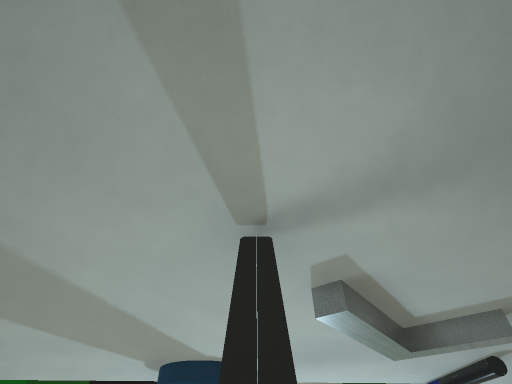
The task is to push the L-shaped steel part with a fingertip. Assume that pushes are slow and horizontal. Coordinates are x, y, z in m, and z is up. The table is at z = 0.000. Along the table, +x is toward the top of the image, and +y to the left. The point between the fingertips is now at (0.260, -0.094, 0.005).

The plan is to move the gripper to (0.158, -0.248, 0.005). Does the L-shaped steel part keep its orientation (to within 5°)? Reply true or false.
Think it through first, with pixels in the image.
The push goes from (256, 241) to (493, 324).
In the image, it goes mostly right.
The center of mass is at (402, 330). Projected to the push's height, it's at (400, 324).
The push's line passes above the center of mass.
Pushing right, above the center of mass, turns it clockwise.
Answer: false
